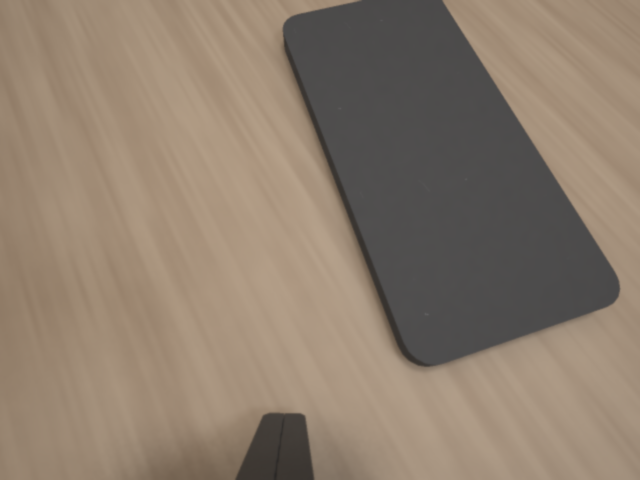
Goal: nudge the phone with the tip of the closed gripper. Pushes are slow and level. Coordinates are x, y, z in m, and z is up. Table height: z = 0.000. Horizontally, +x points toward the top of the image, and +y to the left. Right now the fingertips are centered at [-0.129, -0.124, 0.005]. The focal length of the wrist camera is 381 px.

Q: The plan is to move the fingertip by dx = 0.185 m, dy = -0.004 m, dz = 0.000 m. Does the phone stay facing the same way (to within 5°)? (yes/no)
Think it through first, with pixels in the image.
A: The push goes from [284, 417] to [306, 1].
In the image, it goes mostly up.
The center of mass is at [422, 143].
The push's line passes left of the center of mass.
Pushing up, left of the center of mass, turns it clockwise.
Answer: no

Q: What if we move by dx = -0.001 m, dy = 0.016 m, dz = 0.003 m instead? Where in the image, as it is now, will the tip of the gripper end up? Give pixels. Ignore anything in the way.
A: [229, 422]
